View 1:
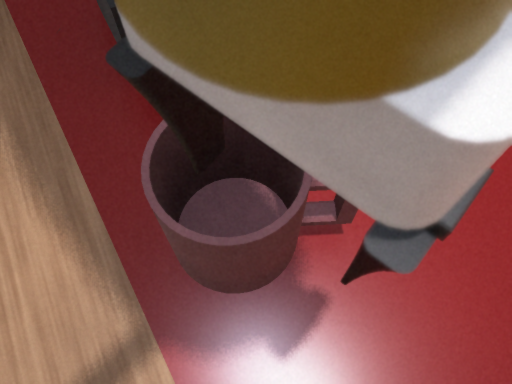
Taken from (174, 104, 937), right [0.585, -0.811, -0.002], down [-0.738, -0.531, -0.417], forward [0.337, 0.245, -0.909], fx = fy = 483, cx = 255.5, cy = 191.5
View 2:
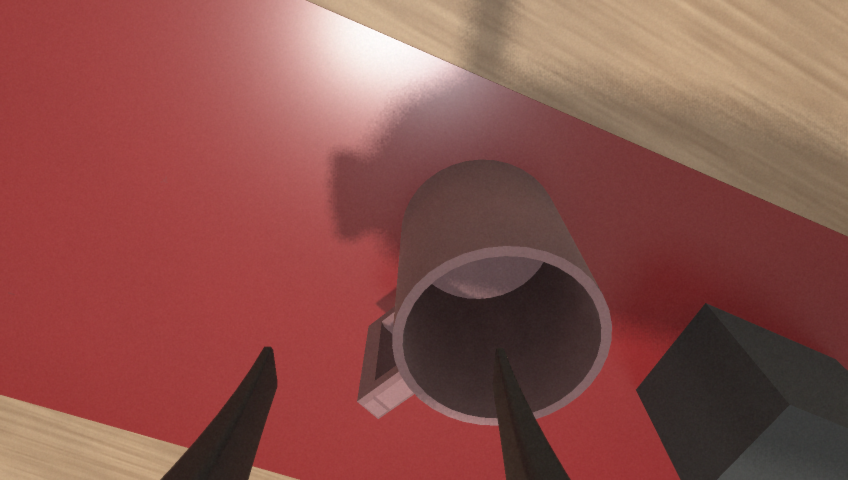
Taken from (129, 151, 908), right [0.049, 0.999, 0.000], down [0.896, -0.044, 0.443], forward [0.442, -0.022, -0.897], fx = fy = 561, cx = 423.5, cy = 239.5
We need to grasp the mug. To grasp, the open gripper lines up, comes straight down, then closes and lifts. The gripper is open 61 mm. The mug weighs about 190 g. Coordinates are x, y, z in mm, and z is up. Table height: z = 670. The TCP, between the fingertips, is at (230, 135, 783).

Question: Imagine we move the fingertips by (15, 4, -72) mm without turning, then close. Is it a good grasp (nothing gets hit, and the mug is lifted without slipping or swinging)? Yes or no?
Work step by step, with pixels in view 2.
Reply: Open fingertips: (333, 280) and (483, 281)
Their height above the table: 41 mm
Way in: clear.
The fingers overlap it by 44 mm from their tips.
Width at the pads: 5 mm
Once gripped, the pads press on it about 5° from head-on.
Weight: about 190 g
Center of mass: (475, 281), 30 mm horizontally from the middle of where it's gripped
The pads can hold that.
Answer: Yes

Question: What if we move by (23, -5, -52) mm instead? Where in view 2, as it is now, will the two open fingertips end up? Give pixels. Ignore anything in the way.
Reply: (305, 326) and (466, 327)

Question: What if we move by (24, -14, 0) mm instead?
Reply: (243, 430) and (448, 432)

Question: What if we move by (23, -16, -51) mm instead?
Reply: (274, 328) and (435, 329)

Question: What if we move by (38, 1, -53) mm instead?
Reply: (325, 354) and (480, 356)

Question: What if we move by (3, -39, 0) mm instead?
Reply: (141, 380) and (357, 381)
